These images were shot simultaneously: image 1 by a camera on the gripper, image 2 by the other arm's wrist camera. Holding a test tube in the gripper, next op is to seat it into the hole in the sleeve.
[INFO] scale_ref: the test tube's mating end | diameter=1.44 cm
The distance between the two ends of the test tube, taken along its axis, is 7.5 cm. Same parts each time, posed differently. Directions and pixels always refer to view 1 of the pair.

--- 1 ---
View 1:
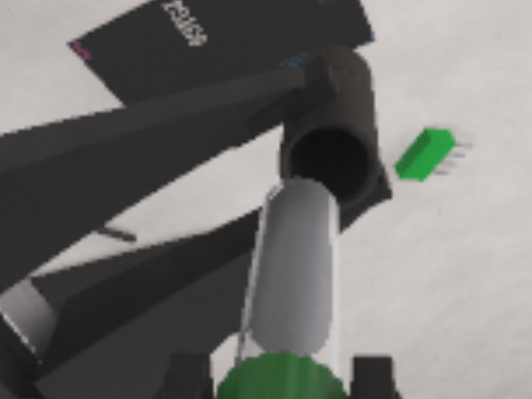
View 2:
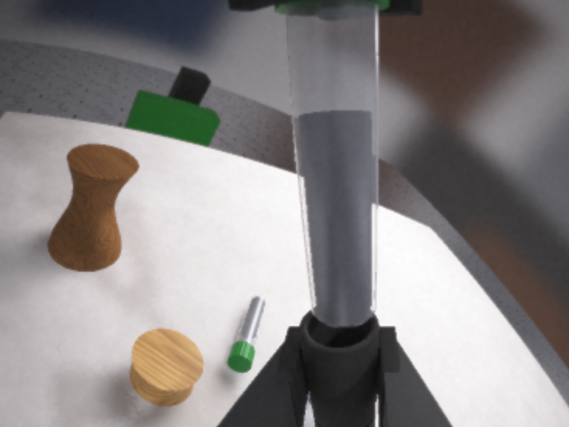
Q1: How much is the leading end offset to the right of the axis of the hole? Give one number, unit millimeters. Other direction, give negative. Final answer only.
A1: -4.9
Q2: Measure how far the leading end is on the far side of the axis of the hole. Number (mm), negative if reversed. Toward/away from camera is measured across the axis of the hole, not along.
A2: 5.3
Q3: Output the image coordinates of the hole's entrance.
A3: (328, 166)
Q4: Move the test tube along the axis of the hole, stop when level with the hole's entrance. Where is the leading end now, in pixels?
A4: (302, 188)

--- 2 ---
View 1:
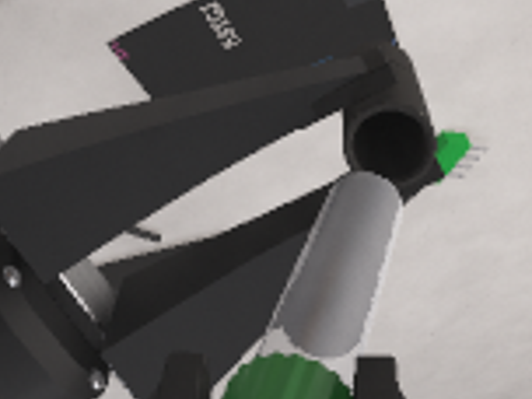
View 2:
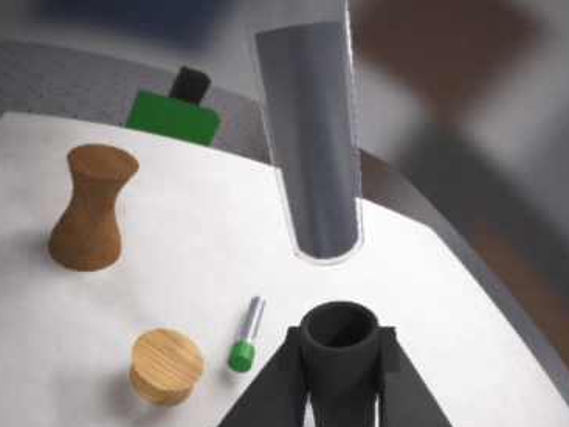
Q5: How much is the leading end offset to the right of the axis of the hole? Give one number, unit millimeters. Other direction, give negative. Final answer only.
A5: -6.2
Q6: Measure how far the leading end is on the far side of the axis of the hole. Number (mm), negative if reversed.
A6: 1.4
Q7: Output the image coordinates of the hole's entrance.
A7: (390, 146)
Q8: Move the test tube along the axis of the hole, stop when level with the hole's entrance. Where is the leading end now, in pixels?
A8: (362, 155)
